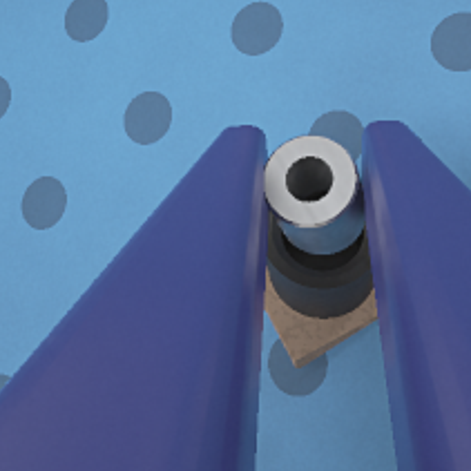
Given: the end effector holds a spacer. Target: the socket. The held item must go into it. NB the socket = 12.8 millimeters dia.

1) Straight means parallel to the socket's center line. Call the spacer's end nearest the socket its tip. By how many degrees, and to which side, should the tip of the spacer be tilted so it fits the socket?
6° to the left
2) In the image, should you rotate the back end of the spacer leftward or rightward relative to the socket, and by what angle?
Rightward, 6°
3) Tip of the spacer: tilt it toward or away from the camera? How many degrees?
Toward, 3°
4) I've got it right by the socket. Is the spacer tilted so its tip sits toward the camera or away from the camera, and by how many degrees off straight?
Tip away from the camera, 3°
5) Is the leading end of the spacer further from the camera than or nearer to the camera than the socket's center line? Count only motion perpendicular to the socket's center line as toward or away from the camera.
Nearer
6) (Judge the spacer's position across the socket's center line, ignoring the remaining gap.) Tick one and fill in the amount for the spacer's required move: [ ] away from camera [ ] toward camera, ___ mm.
Away from camera, 0.7 mm
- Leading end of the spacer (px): [322, 211]
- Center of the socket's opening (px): [322, 227]
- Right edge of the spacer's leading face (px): [366, 209]
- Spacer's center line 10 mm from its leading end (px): [313, 189]
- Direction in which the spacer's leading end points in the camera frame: [0.17, 0.38, 0.91]
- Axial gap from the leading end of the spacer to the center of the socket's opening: 9.7 mm
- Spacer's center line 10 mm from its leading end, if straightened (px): [322, 186]
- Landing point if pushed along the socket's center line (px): [322, 231]
